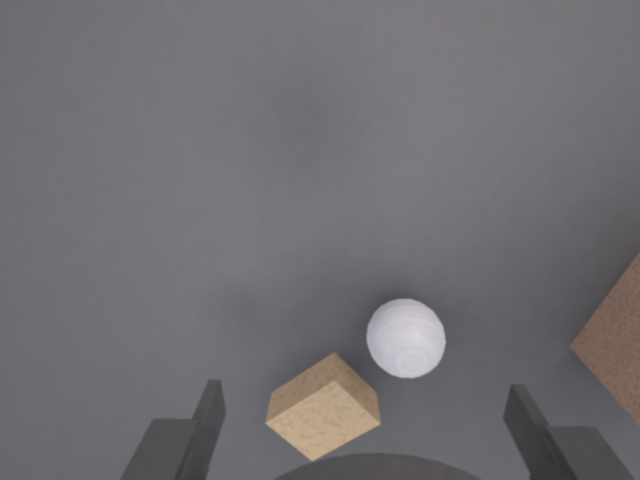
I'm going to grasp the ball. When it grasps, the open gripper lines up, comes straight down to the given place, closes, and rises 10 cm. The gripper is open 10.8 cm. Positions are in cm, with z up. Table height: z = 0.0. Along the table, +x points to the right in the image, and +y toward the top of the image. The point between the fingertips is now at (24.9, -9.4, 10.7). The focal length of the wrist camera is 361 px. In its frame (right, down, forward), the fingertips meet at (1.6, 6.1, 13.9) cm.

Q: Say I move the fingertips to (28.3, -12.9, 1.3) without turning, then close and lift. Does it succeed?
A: Yes.

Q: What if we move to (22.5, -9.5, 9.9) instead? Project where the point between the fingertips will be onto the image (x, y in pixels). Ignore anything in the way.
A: (303, 383)

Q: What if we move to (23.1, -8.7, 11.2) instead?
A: (316, 394)

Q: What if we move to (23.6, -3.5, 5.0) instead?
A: (332, 205)

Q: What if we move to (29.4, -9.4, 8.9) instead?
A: (465, 367)

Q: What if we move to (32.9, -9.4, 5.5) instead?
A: (514, 322)

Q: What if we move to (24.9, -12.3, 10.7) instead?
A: (359, 450)

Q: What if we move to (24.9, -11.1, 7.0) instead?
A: (355, 365)

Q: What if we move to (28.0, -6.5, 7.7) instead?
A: (435, 295)
